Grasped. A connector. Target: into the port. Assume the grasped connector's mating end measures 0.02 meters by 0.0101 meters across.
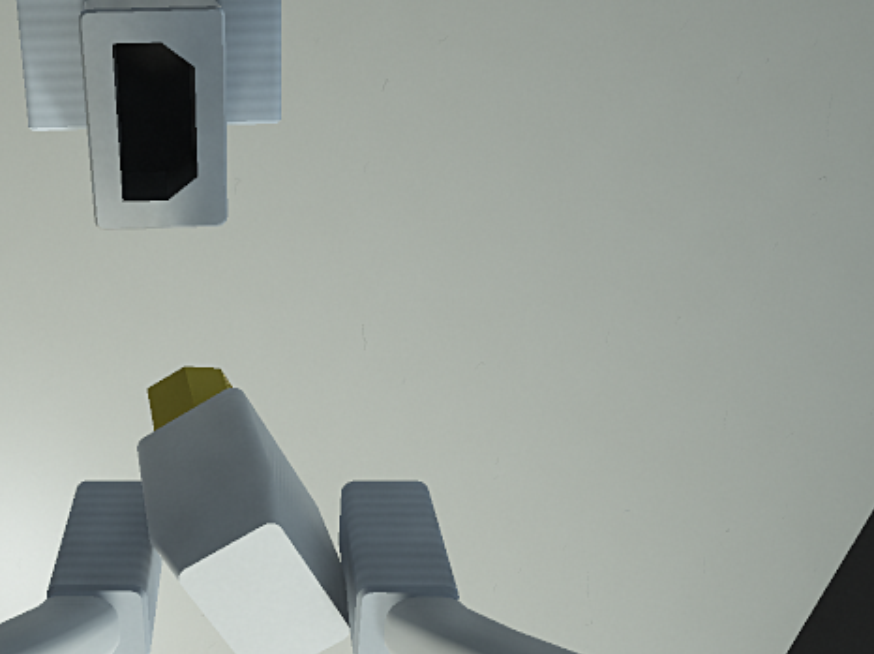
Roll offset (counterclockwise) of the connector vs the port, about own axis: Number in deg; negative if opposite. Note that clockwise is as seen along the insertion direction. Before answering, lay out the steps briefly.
Across its leading end, its midline runs from [183, 440] to [244, 404]
Matched to the port, that would run from [178, 425] to [249, 419]
So it's rolled about 29° counterclockwise
Answer: 29
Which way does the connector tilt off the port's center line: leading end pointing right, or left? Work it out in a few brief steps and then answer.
Leading end at [214, 422]
30 mm back along its center line: [248, 542]
If it were straight, that would be at [231, 544]
The difference has a component of 17.4 px right
At about 8.59 px/mm, that's 17.4 / 8.59 = 2.0 mm
Its back end leans asin(2.0 / 30) = 4° that way, so its leading end points left
Answer: Left
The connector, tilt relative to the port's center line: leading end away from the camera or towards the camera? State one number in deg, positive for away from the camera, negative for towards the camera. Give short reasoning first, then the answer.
If it were straight, the connector would be seen about 29° from end-on
It's seen about 29° from end-on
Its back end leans 29 - 29 = 0°
Answer: 0
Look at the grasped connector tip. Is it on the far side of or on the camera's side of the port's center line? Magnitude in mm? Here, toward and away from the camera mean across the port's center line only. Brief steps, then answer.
Leading end at [214, 422], port at [157, 124]
Gap along the axis ≈ 13.6 mm
Pushed straight in, it lands at [208, 380]
Its miss has a component of 259.1 px away from the camera
Scale that way ≈ 6.68 px/mm
Offset = 259.1 / 6.68 = 38.8 mm
Answer: Far side, 38.8 mm
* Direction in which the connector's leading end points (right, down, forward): [-0.14, -0.50, 0.86]
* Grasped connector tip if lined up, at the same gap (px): [158, 148]
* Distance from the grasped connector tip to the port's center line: 38.9 mm
